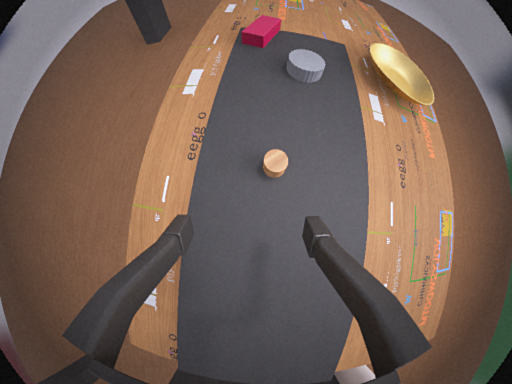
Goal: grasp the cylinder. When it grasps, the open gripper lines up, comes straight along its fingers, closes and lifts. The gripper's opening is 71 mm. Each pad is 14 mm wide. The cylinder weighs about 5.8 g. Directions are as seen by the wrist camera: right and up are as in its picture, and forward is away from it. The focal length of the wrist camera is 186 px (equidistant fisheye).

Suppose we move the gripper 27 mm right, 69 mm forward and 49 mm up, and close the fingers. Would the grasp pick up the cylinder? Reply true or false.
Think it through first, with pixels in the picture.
Open fingertips: [241, 164] and [311, 165]
Their height above the table: 22 mm
Way in: clear.
The fingers overlap it by 2 mm from their tips.
They meet a corner or a slope.
That's too steep for friction to hold.
Answer: false

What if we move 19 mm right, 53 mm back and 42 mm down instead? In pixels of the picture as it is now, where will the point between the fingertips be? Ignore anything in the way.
[287, 341]

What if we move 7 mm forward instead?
[247, 225]

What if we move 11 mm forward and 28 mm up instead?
[248, 182]

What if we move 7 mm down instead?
[247, 238]

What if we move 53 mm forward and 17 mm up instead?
[250, 197]

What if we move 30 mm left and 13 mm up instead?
[201, 206]

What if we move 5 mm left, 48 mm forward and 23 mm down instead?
[244, 242]
